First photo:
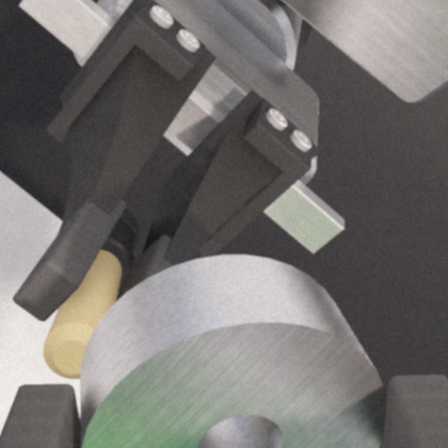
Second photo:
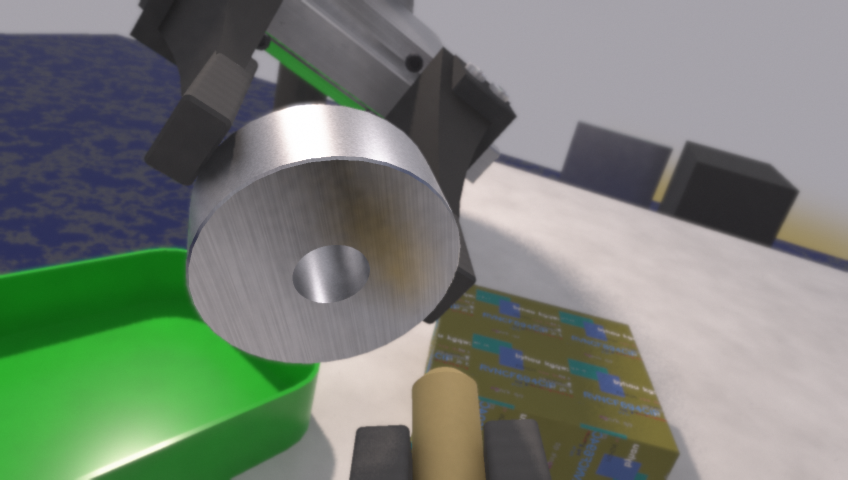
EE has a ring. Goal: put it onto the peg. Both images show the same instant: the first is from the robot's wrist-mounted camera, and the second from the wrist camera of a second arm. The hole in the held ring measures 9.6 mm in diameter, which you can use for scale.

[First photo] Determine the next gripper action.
Tilt the ring's back end 8° left and 13° towards the camera, pivoting on its leading end. Shift the ring 19 mm left and 3 mm away from the camera. Then push it straight on.
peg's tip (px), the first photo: (72, 357)
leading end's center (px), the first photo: (216, 367)
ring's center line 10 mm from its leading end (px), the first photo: (234, 429)
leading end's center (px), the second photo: (331, 275)
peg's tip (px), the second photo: (443, 377)
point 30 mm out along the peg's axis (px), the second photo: (435, 218)
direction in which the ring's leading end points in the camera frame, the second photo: [0.26, 0.62, -0.74]
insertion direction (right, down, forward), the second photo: [0.02, 0.72, -0.69]
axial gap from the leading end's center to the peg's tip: 7 mm
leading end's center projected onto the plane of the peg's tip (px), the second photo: (326, 321)
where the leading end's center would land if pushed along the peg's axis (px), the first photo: (212, 342)
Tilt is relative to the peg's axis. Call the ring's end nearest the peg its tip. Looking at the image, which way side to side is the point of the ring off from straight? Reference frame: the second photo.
Right
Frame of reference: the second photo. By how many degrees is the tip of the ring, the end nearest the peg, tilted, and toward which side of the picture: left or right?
13° to the right
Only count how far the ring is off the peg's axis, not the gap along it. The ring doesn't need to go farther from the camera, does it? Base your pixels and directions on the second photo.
Yes, it does.
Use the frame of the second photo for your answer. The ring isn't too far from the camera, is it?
No, it isn't.
